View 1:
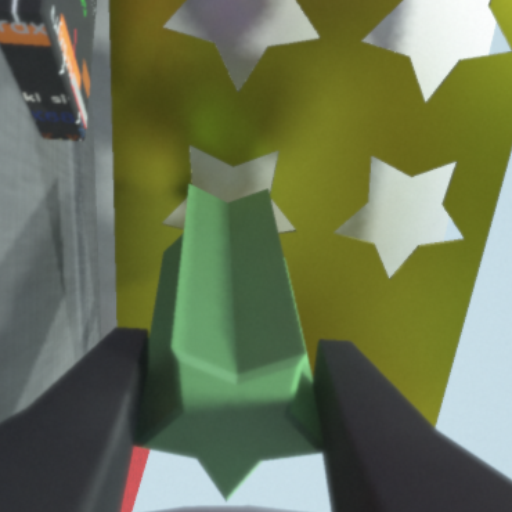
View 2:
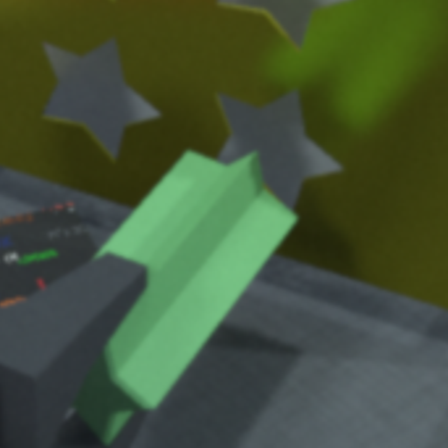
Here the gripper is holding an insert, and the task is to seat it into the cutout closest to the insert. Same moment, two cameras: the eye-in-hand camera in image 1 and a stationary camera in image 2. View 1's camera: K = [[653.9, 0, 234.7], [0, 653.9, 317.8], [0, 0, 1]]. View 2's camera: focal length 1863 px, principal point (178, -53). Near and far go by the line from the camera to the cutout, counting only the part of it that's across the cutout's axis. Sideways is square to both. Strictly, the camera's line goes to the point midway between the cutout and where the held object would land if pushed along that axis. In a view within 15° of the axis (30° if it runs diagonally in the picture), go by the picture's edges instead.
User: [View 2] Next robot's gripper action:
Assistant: It's lined up and straight, so push it straight in.
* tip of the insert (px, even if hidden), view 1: (225, 235)
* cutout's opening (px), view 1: (230, 206)
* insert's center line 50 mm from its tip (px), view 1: (228, 313)
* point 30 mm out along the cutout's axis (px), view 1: (232, 240)
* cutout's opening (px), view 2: (270, 148)
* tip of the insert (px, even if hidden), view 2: (237, 196)
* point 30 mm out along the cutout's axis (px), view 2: (229, 199)
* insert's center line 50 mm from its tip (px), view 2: (161, 290)
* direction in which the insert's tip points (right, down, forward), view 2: [0.45, -0.42, 0.79]
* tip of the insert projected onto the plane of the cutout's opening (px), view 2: (271, 154)
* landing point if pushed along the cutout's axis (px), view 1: (224, 207)
